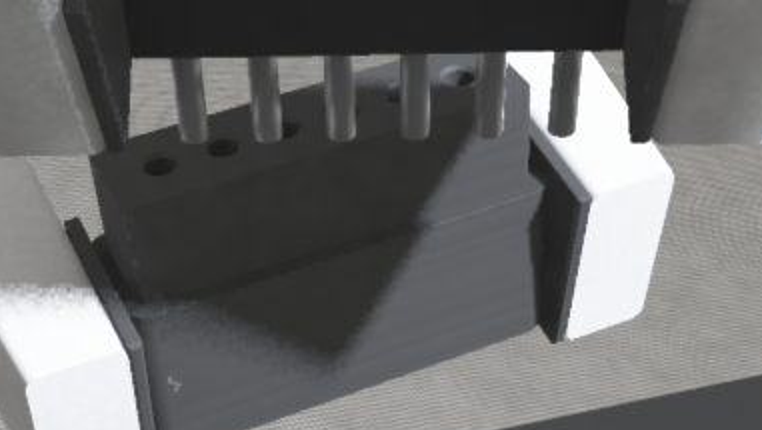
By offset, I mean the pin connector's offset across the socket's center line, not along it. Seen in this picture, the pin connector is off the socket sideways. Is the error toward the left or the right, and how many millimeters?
Toward the right, 4.7 mm
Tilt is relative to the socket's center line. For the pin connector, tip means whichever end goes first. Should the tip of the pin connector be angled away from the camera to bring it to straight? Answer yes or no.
no
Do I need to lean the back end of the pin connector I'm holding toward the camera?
No.
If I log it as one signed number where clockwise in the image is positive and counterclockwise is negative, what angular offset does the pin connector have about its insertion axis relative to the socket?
25°
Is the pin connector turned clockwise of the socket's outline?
Yes.
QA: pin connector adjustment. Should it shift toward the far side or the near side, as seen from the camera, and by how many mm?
Far side, 12.3 mm
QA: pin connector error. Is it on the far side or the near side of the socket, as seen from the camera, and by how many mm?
Near side, 12.3 mm
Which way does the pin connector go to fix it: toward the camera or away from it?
Away from the camera, 12.3 mm.
